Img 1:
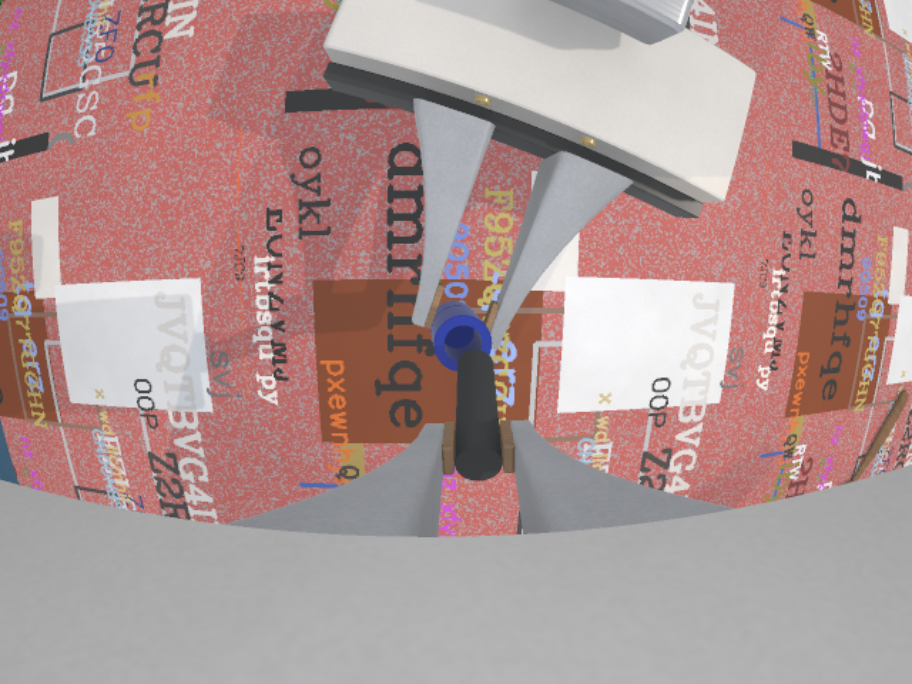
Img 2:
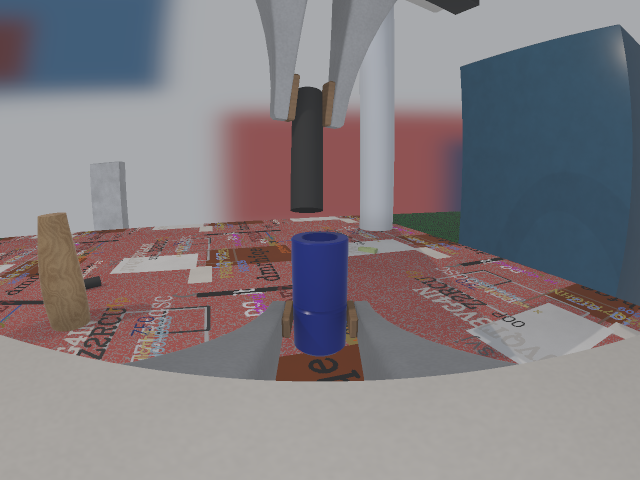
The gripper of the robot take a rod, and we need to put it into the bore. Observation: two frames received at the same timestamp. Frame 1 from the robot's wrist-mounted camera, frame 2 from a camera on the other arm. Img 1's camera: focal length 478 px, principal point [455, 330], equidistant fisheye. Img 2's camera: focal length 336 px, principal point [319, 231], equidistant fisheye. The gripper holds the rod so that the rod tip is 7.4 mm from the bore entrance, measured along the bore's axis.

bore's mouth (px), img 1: [463, 344]
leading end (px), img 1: [475, 365]
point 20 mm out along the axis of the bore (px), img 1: [471, 360]
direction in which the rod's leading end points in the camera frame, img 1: [0.02, -0.46, 0.89]
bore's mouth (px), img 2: [319, 236]
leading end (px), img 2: [306, 210]
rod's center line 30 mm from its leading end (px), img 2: [307, 119]
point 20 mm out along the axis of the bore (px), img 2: [319, 168]
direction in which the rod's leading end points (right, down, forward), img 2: [0.00, 0.99, -0.11]
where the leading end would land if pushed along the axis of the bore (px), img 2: [306, 234]
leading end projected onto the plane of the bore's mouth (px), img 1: [472, 358]
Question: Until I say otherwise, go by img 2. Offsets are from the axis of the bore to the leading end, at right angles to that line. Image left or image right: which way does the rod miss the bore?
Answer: Image left
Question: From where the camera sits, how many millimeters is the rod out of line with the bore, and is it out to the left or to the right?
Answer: 3.9 mm, to the left
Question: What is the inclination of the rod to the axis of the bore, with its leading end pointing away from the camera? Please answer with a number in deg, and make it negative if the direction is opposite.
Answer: -18
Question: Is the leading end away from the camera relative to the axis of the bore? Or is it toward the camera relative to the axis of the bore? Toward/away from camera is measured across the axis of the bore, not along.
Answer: away
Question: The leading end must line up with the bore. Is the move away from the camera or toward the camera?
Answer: toward
